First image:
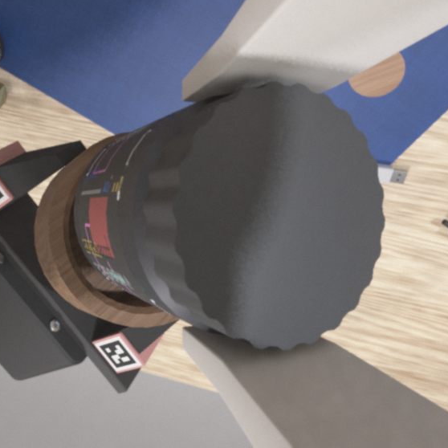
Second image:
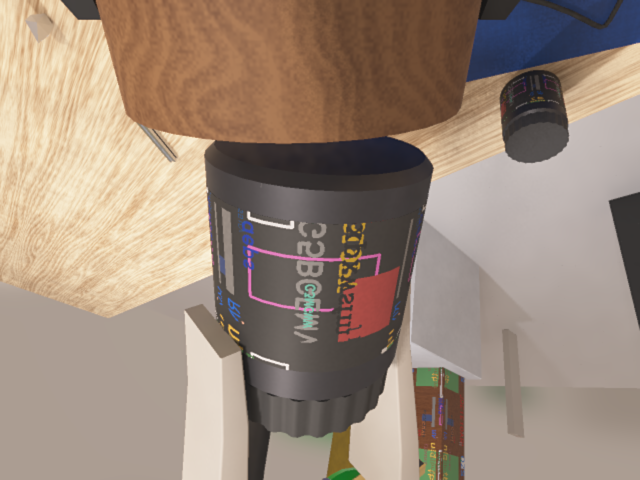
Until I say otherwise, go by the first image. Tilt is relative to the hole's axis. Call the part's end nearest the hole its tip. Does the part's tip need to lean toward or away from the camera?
It needs to lean toward the camera.
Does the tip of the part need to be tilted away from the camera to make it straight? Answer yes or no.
no
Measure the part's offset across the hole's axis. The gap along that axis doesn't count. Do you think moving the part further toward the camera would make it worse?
Yes
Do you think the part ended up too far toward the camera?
Yes
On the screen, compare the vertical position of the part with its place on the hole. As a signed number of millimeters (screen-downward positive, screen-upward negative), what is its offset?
-4.3 mm
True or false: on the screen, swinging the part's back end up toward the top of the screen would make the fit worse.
False
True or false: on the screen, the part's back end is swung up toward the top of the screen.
False
